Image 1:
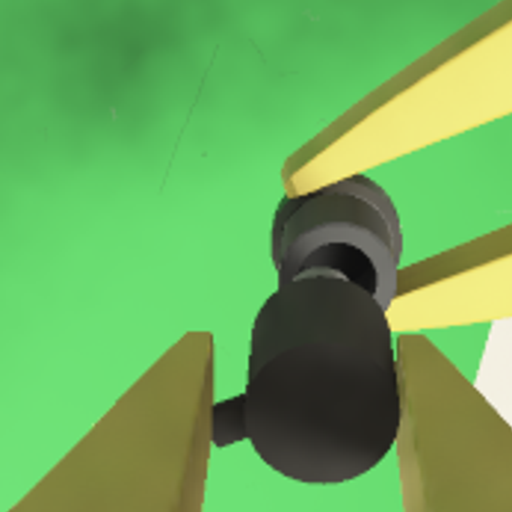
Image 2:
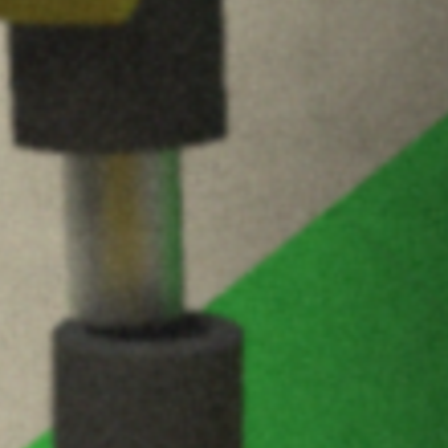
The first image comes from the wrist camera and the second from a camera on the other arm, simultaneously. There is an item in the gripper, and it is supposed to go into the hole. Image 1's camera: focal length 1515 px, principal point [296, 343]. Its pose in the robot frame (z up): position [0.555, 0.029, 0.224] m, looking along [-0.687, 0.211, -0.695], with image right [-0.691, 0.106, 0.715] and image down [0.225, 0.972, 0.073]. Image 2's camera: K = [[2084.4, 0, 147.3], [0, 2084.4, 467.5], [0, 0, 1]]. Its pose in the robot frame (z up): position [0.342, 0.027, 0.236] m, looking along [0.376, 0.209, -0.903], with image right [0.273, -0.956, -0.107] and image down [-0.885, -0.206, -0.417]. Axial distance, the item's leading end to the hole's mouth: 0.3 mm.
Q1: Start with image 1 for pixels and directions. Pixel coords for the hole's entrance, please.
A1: [337, 280]
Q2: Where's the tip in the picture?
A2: [320, 300]
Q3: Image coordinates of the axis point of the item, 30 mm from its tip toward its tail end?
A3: [321, 395]
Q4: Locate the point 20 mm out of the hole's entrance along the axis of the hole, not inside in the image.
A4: [338, 332]
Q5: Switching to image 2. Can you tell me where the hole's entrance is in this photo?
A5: [147, 327]
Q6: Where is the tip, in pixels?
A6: [127, 314]
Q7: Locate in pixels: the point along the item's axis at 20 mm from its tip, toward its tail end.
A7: [116, 63]
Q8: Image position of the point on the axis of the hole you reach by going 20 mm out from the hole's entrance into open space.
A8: [147, 72]
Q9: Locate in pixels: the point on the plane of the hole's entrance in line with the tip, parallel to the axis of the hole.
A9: [127, 318]
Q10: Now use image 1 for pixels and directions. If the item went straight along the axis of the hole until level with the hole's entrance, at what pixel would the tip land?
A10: [320, 299]
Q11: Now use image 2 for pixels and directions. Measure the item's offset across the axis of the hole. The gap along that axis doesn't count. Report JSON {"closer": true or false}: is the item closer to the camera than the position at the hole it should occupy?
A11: {"closer": false}
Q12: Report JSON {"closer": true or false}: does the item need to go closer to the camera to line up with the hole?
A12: {"closer": true}
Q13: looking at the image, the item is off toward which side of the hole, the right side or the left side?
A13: the left side
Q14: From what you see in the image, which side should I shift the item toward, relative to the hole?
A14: The right
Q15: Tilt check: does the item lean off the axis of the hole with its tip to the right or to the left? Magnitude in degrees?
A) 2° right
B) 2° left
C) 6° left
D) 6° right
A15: A
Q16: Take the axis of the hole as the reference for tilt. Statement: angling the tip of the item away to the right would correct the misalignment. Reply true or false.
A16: false
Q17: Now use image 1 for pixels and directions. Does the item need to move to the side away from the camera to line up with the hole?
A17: No
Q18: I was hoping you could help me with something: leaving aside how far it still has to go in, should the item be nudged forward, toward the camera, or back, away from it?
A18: forward
